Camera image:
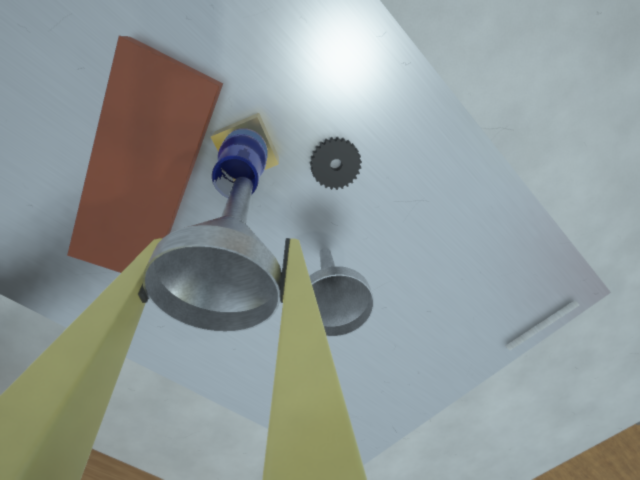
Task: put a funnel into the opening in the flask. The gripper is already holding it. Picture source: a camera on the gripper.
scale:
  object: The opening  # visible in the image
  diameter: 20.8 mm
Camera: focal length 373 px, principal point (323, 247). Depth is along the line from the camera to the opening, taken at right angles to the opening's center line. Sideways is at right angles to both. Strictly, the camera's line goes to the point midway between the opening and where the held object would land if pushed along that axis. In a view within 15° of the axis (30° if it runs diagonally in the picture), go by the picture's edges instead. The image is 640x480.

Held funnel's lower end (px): (243, 184)
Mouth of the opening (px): (235, 178)
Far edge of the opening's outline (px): (229, 196)
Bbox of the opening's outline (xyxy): [214, 158, 255, 197]
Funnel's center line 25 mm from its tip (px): (235, 214)
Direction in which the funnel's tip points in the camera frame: [0.00, -0.68, 0.73]
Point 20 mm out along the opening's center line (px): (230, 191)
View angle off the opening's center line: 19 degrees
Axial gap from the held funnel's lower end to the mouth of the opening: 0.0014 m
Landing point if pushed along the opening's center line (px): (243, 184)
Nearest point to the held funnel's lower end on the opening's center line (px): (234, 179)
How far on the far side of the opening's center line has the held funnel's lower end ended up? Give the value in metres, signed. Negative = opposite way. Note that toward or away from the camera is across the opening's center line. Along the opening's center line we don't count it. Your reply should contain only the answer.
+0.0012
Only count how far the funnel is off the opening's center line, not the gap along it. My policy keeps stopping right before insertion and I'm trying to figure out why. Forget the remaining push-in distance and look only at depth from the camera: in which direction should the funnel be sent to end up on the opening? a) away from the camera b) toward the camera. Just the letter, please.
b
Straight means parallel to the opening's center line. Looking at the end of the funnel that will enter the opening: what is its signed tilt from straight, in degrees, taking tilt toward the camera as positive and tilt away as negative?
16°
